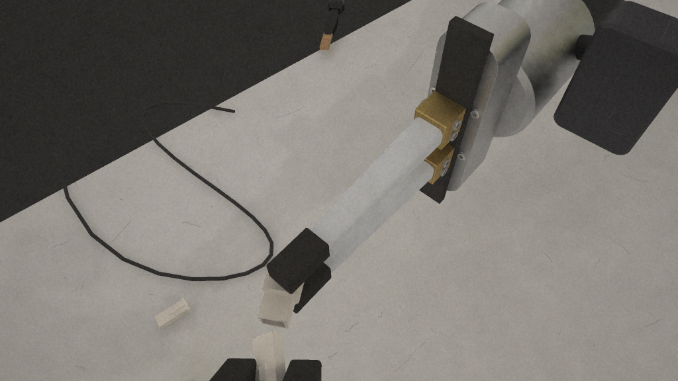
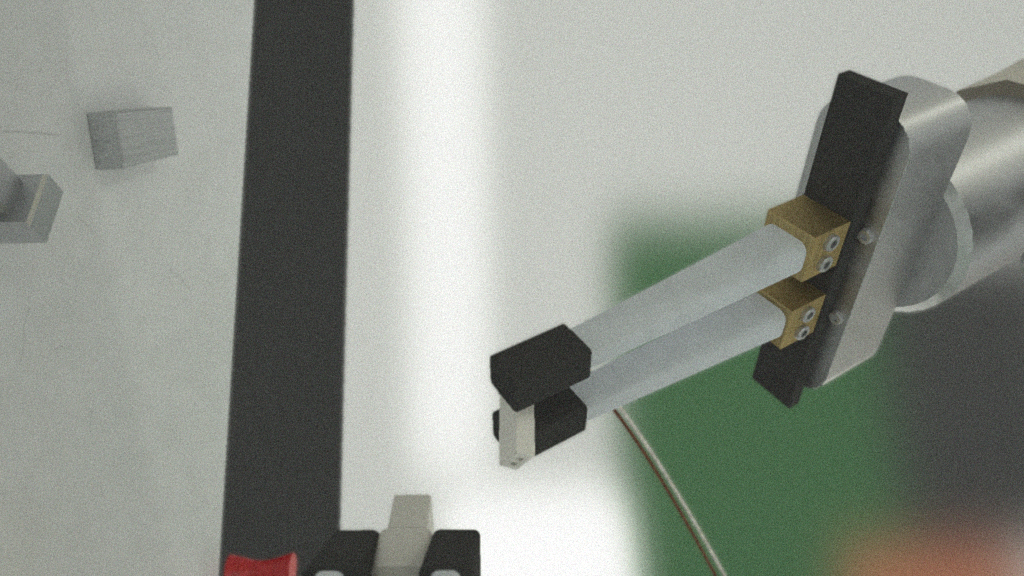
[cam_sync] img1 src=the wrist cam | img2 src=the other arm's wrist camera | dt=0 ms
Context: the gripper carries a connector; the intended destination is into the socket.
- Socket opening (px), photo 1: (272, 322)
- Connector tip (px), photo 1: (266, 335)
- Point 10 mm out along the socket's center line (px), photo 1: (266, 346)
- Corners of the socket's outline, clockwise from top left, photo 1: (260, 318), (283, 322), (285, 327), (262, 323)
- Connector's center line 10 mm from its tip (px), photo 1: (269, 364)
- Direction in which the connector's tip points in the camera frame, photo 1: [-0.17, -0.81, 0.56]
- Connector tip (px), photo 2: (516, 461)
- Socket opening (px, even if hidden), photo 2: (414, 512)
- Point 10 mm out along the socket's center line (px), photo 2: (419, 482)
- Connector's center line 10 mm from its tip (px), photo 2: (516, 426)
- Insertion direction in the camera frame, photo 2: [-0.01, 0.49, -0.87]
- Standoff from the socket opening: 12 mm
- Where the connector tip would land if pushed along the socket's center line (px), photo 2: (516, 497)
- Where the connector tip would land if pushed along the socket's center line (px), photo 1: (276, 302)
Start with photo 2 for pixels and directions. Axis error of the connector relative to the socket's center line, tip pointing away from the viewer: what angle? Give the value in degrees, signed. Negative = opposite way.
21
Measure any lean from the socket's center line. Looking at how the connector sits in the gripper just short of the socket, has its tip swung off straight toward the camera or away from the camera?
Its tip has swung 21° away from the camera.
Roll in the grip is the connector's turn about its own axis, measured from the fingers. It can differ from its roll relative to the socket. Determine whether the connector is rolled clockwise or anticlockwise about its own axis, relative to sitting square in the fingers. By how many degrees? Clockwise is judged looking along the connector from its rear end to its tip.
Anticlockwise, 31°
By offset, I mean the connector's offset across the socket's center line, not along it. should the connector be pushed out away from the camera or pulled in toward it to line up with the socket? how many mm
pushed out away from the camera, 7 mm
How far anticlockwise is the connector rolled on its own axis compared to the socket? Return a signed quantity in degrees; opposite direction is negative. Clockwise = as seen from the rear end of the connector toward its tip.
32
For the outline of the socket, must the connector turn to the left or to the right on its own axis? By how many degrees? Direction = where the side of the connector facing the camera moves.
Left, 32°
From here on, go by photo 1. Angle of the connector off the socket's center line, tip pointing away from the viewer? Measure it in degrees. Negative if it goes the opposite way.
5
